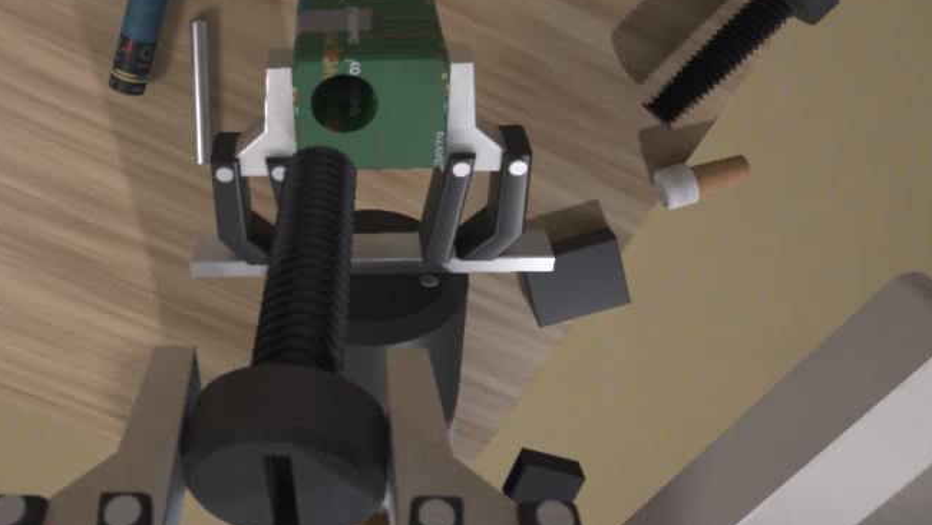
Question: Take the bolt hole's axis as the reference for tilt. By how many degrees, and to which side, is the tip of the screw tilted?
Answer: 4° to the right

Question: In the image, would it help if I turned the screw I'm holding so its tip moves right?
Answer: No

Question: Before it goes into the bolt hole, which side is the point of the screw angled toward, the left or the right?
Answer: It's angled toward the right.

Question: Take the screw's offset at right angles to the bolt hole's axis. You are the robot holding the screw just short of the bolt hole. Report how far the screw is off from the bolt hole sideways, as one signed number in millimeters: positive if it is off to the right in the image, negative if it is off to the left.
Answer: -5.4 mm

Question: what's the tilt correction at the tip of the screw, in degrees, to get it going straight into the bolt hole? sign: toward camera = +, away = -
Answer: -6°

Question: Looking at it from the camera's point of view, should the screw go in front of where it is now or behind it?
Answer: behind
